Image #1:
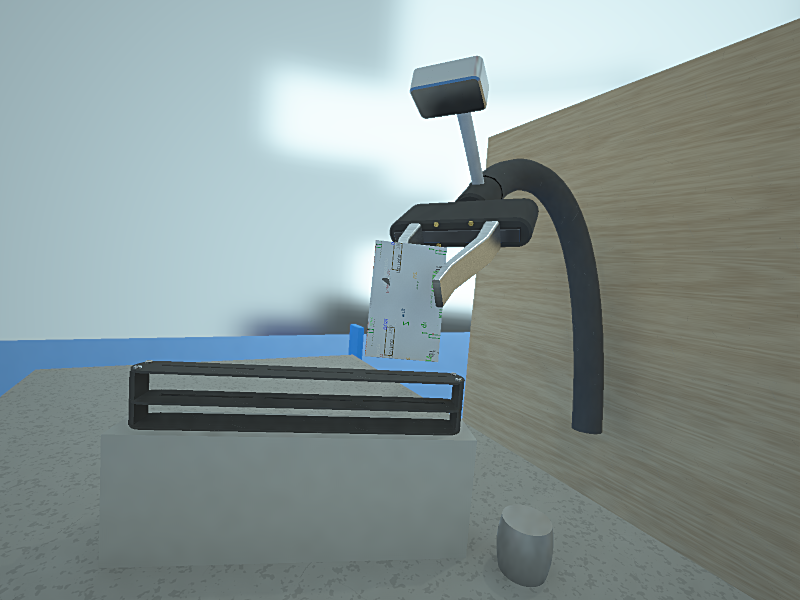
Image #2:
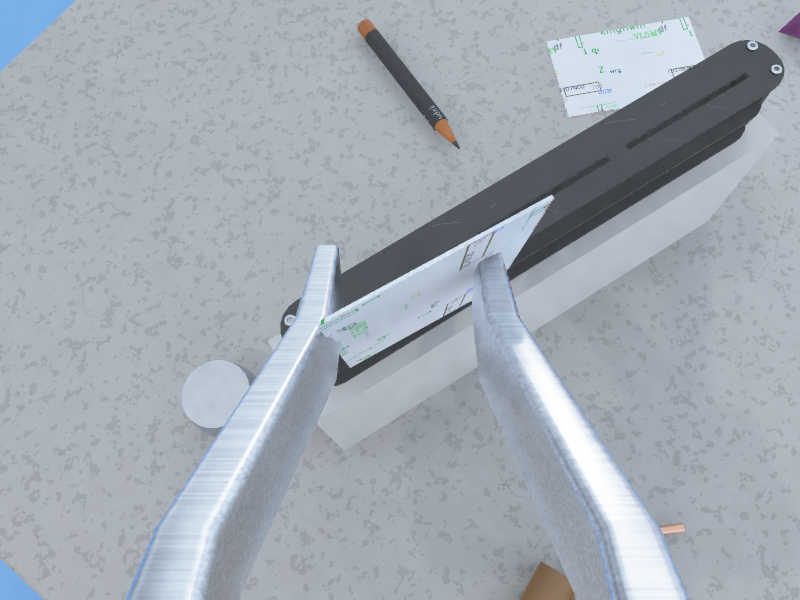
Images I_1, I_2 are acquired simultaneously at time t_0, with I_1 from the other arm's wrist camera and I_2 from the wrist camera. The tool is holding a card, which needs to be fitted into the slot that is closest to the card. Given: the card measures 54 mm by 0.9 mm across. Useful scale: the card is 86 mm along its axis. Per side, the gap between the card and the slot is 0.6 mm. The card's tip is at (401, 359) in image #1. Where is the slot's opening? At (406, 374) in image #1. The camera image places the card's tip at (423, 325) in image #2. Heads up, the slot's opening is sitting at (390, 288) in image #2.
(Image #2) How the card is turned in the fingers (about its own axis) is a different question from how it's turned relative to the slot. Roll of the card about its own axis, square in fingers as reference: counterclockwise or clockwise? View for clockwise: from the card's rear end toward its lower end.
counterclockwise
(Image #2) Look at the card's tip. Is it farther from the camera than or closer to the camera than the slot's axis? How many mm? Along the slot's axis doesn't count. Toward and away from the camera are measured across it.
closer, 17 mm
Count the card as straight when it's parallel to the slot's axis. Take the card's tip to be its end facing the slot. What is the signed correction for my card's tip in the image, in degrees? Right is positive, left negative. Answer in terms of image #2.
2.0°
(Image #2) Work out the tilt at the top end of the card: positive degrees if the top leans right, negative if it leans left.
+2.0°
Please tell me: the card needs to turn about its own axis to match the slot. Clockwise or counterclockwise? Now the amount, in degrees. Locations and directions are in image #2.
counterclockwise, 3.0°
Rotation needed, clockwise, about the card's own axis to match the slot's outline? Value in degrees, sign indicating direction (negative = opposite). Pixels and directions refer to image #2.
-3.0
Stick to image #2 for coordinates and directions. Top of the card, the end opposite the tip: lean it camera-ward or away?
Away
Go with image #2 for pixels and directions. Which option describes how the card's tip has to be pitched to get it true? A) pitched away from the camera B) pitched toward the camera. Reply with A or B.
B
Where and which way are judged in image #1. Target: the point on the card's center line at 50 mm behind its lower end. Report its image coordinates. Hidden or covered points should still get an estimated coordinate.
(407, 291)
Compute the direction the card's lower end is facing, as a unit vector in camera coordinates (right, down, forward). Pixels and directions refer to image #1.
[-0.09, 0.99, -0.09]
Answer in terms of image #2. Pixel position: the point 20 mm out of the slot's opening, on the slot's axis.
(386, 265)
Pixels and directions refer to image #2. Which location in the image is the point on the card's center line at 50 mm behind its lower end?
(429, 295)
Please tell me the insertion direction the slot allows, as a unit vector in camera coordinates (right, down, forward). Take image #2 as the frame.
[0.05, 0.33, 0.94]
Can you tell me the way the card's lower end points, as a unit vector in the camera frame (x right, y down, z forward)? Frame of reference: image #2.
[-0.01, 0.19, 0.98]
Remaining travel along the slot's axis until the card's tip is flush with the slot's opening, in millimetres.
6 mm
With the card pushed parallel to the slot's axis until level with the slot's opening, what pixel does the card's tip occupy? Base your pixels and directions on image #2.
(423, 331)
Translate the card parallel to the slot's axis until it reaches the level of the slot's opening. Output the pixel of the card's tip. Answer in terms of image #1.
(401, 367)
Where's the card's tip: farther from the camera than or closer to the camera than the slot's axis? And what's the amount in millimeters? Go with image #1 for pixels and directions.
farther, 18 mm
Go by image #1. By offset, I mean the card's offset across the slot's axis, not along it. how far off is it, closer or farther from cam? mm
farther, 18 mm
